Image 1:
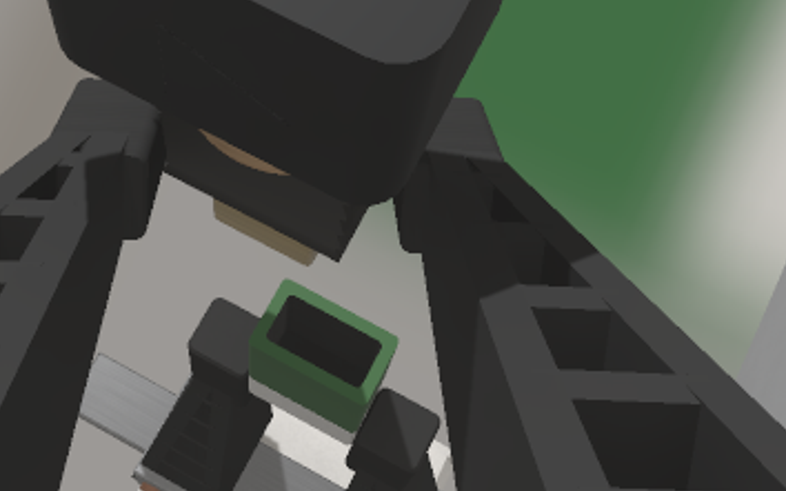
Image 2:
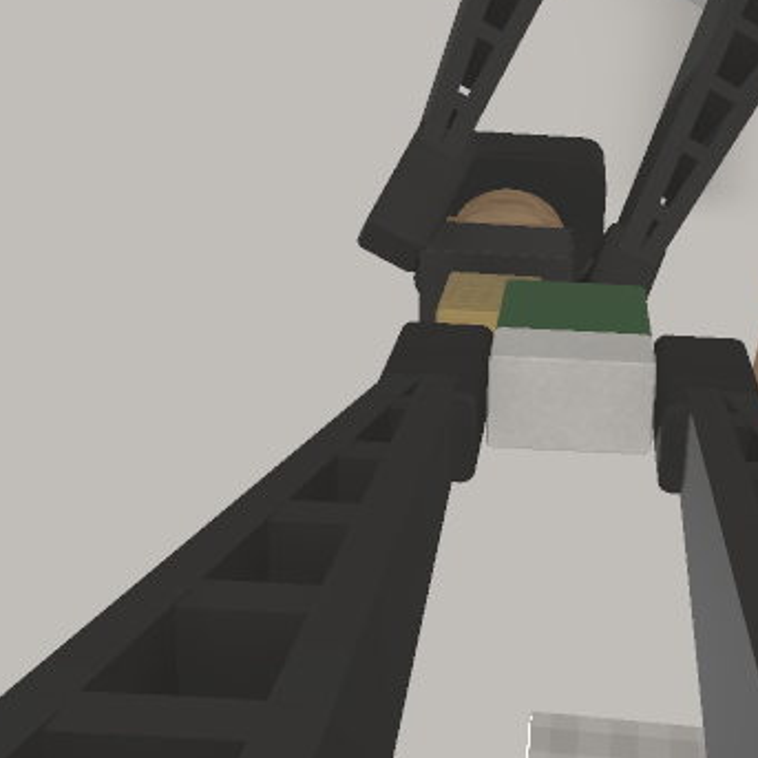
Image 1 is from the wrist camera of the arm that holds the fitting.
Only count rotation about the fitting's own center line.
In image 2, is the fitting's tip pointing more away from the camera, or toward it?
toward

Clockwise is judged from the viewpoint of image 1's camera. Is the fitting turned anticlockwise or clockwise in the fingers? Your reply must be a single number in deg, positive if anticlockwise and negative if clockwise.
-26

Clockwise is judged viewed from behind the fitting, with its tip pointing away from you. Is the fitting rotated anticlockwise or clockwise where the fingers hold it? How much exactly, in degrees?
clockwise, 26°

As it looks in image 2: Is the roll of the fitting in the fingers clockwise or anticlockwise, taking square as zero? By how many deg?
anticlockwise, 26°
